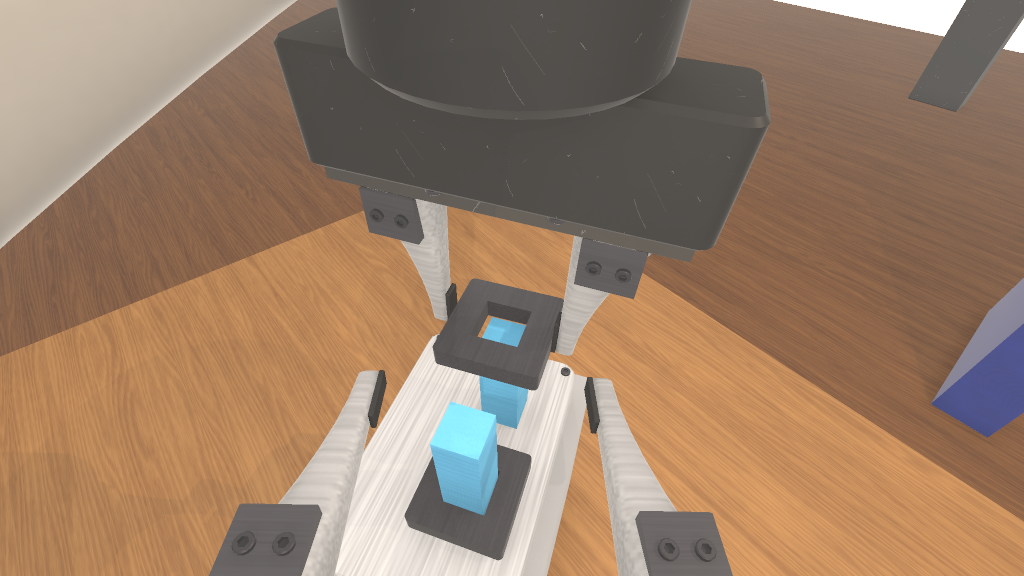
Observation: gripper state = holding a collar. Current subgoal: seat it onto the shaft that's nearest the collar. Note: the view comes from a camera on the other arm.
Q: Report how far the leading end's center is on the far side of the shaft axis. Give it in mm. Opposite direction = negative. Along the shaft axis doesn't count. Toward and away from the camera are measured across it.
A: -2
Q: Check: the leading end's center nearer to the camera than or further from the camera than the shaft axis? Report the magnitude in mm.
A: Nearer, 2 mm
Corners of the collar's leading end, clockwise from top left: (473,291), (563,313), (536,392), (433,363)
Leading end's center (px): (501,337)
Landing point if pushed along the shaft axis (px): (501,340)
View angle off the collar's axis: 40°
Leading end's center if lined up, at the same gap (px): (504,333)
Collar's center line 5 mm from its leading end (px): (501,328)
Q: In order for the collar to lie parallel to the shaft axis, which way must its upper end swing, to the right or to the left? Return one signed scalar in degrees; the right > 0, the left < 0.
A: 0
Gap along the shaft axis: 2 mm
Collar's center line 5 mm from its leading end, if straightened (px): (501,328)
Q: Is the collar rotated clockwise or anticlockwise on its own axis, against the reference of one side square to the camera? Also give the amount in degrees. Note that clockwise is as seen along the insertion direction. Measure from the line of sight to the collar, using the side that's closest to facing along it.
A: Clockwise, 20°
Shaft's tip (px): (504,337)
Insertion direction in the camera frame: [-0.01, 0.72, 0.70]
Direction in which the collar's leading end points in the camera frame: [0.00, 0.72, 0.70]
